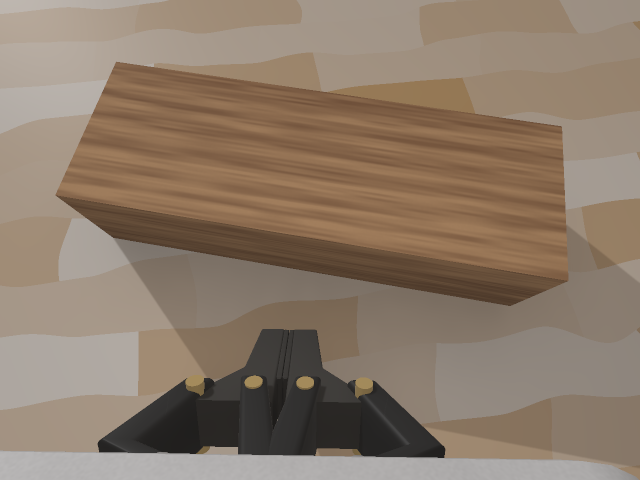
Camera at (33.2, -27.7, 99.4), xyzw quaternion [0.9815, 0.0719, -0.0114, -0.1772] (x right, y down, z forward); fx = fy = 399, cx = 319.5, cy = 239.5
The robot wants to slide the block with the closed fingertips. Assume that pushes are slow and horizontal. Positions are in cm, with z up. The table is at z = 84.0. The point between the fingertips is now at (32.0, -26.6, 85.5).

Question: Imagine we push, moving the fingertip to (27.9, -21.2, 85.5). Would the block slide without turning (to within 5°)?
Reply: No

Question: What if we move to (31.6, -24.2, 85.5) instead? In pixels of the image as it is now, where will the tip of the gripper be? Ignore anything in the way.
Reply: (290, 277)
